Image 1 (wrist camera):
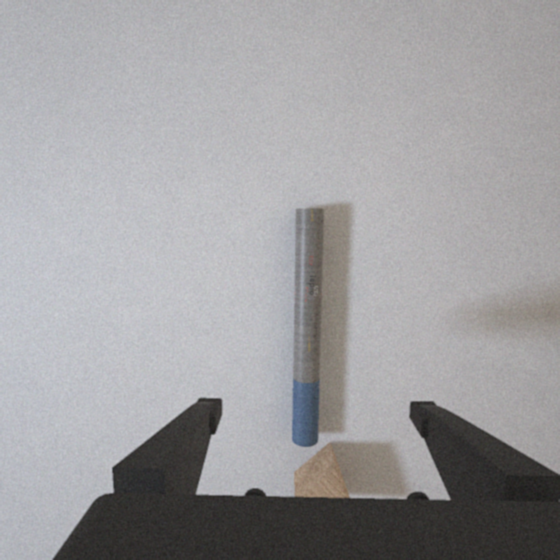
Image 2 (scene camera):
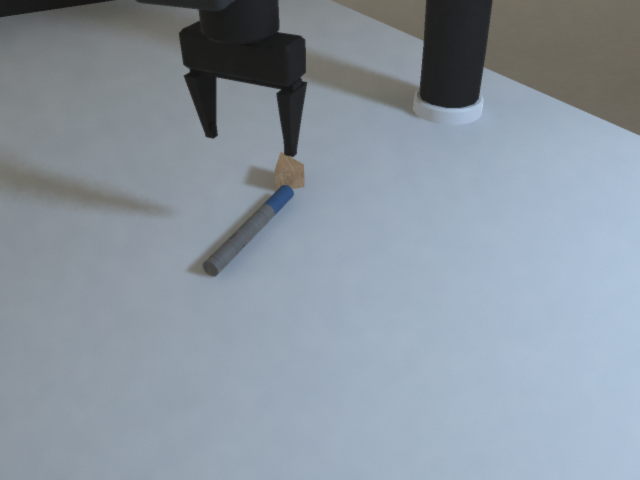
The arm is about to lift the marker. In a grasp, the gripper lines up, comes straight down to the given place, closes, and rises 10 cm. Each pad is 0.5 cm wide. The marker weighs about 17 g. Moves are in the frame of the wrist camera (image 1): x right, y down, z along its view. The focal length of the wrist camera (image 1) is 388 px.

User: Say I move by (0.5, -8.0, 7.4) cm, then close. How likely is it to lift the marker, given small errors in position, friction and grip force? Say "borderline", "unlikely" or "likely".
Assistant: likely

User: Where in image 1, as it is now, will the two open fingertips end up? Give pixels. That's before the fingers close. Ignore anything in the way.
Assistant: (250, 224) and (374, 225)
